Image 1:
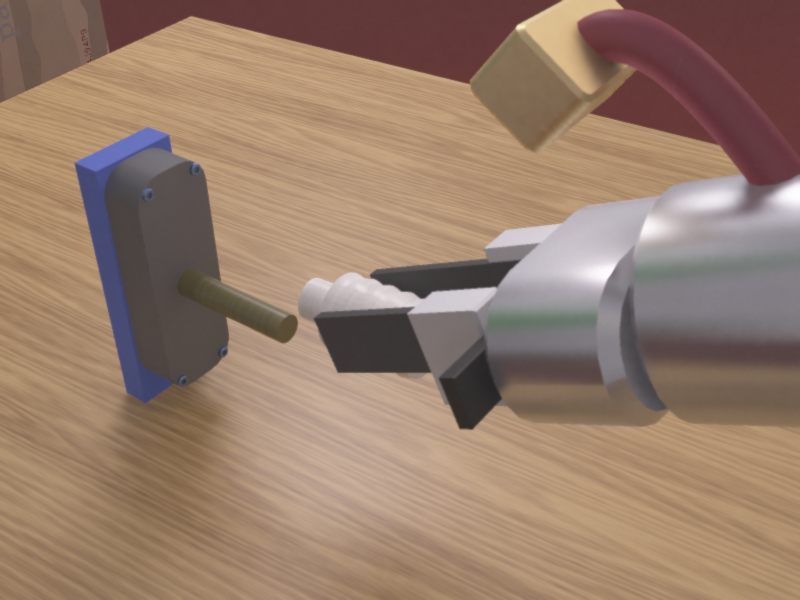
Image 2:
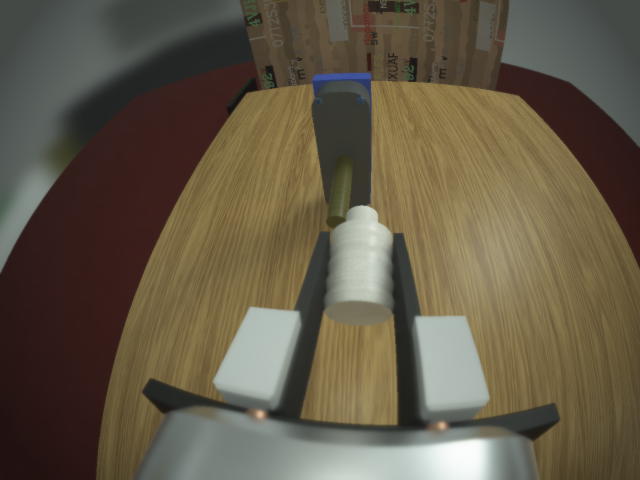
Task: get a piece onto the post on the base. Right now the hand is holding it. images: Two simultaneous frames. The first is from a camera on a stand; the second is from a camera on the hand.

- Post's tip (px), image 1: (287, 329)
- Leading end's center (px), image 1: (311, 298)
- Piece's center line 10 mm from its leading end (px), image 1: (331, 306)
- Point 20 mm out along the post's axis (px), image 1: (327, 347)
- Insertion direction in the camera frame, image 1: [-0.80, -0.34, 0.50]
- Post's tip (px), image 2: (336, 222)
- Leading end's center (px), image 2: (362, 216)
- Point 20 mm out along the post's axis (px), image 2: (332, 253)
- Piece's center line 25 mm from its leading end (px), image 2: (361, 255)
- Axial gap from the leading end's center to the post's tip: 0 mm
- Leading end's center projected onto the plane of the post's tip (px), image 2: (362, 215)
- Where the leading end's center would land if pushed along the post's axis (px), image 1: (310, 297)
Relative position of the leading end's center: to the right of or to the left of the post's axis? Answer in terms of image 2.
Right
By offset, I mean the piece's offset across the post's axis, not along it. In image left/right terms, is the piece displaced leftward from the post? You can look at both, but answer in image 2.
No
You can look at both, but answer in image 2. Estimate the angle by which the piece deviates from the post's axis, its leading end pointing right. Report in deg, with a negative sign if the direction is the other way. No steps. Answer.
-1
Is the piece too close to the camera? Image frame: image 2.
Yes.
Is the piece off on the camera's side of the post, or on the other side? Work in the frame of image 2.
the camera's side
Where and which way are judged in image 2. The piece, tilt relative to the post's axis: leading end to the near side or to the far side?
Far side
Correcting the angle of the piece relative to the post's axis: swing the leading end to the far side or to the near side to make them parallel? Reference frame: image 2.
Near side
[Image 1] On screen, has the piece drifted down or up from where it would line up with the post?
Up
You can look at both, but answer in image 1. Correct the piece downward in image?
Yes
